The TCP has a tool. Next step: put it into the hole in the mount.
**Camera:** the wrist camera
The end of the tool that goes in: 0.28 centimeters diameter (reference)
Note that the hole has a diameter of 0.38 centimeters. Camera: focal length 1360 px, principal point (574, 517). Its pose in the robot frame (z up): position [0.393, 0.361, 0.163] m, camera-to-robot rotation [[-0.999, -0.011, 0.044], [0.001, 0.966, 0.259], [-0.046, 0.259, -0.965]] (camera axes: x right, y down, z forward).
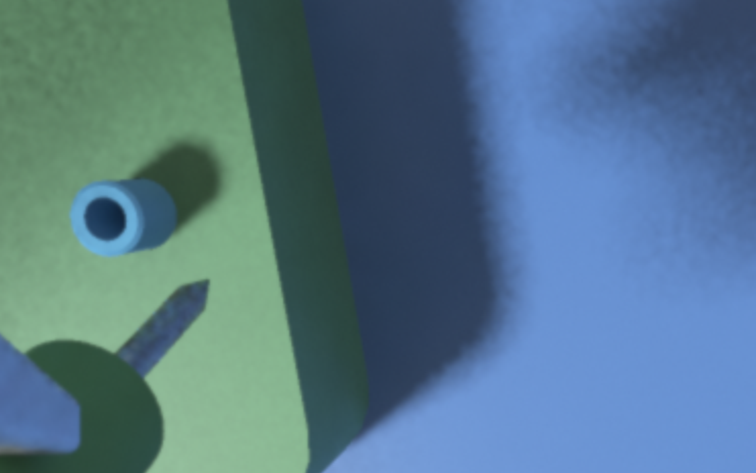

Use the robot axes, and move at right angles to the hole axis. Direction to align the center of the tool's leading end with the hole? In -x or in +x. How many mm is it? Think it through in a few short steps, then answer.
Move down in the image ≈ -6.7 mm, along [-0.19, 0.98, 0.00]
Move away from the camera ≈ 8.6 mm, along [0.98, 0.19, 0.00]
x: -6.7 × -0.19 + 8.6 × 0.98 = 9.7 mm
So: +x, 9.7 mm
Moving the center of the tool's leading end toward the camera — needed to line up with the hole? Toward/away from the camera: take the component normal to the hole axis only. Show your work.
Tip at (207, 280), hole at (105, 219)
Gap along the axis ≈ 3.4 mm
Pushed straight in, it lands at (219, 277)
Its miss has a component of 95.6 px toward the camera
Scale that way ≈ 11.13 px/mm
Offset = 95.6 / 11.13 = 8.6 mm
So: No
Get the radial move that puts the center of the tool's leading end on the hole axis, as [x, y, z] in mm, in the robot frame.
[9.7, -5.0, 0.0]
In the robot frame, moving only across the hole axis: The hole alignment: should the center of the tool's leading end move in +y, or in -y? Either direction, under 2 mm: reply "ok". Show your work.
Move down in the image ≈ -6.7 mm, along [-0.19, 0.98, 0.00]
Move away from the camera ≈ 8.6 mm, along [0.98, 0.19, 0.00]
y: -6.7 × 0.98 + 8.6 × 0.19 = -4.9 mm
So: -y
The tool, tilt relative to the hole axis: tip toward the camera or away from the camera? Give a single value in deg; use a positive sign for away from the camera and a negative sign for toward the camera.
-8
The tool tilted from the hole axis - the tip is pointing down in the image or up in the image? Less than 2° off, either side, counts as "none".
Up
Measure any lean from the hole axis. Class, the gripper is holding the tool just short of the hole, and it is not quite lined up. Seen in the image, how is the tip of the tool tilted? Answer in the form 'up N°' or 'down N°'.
up 16°
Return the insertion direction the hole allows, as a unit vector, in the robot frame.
[0.00, 0.00, -1.00]
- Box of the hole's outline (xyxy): [84, 196, 126, 241]
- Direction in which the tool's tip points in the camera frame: [0.12, -0.53, 0.84]
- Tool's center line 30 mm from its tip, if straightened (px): (64, 323)
